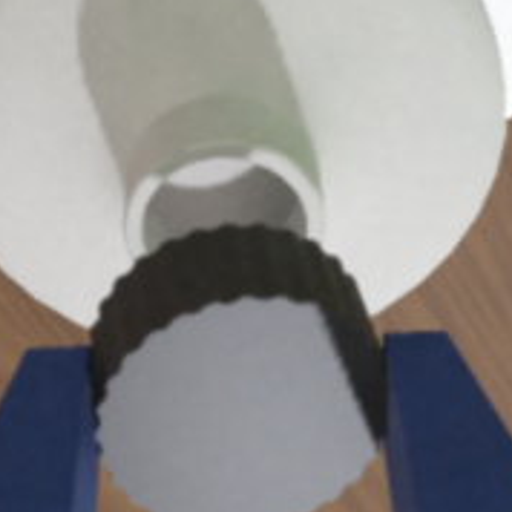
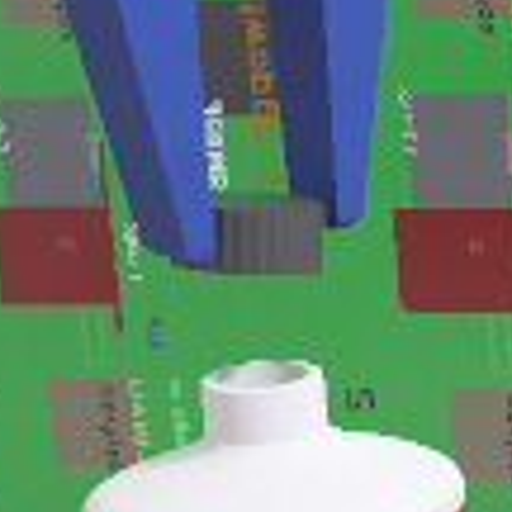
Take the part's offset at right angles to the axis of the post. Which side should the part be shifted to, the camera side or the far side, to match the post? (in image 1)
The far side, 1.3 mm.
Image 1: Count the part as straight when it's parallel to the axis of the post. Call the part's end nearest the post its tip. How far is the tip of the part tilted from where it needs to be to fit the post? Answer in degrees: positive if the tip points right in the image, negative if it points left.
-7°
